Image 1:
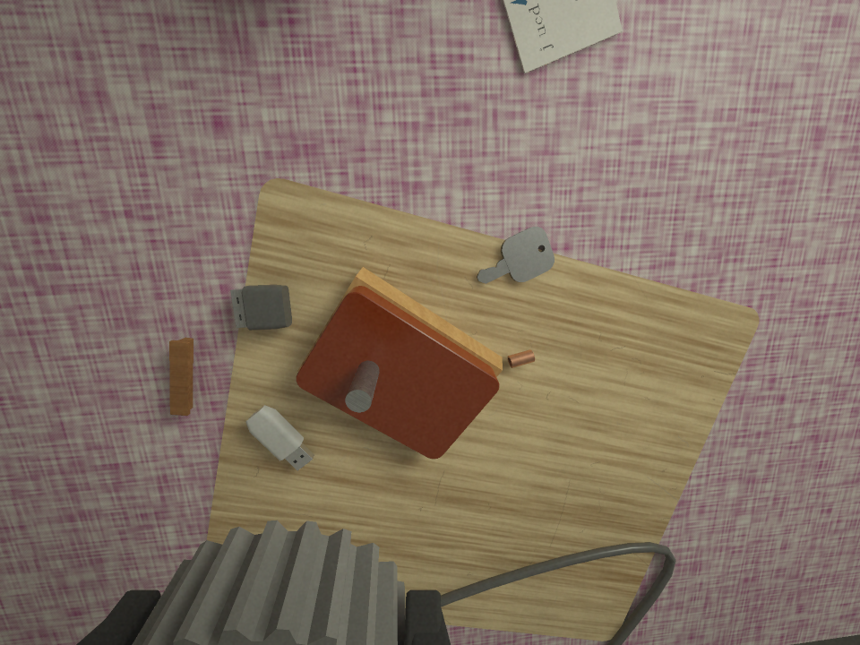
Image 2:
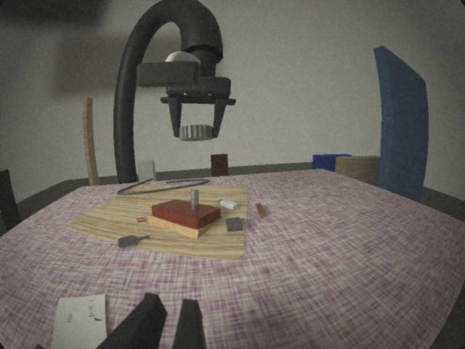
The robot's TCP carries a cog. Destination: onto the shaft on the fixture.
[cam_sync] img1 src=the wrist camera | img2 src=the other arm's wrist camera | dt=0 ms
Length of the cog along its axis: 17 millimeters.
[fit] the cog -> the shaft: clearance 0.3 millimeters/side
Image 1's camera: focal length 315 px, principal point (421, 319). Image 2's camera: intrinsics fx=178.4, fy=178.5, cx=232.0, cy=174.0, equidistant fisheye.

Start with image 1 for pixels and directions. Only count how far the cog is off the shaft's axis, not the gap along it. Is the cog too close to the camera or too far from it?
Too far
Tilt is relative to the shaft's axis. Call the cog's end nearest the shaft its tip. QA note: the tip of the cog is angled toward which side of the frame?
Left
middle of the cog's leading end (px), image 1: (293, 601)
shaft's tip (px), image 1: (358, 401)
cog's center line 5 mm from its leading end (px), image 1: (285, 629)
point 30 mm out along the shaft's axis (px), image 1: (342, 449)
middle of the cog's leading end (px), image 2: (196, 139)
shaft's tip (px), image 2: (194, 190)
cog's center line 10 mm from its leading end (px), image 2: (196, 132)
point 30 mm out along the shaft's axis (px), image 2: (194, 169)
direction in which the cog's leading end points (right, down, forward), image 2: [0.04, 1.00, 0.08]
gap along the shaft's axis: 73.9 mm
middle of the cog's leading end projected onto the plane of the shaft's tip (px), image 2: (195, 189)
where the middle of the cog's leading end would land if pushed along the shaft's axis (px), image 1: (357, 407)
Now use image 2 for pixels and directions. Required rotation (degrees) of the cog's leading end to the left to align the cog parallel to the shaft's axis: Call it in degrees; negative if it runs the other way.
+4
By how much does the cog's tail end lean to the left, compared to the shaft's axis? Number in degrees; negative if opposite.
+4
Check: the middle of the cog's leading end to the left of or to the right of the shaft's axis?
right
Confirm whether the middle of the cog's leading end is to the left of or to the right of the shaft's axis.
right
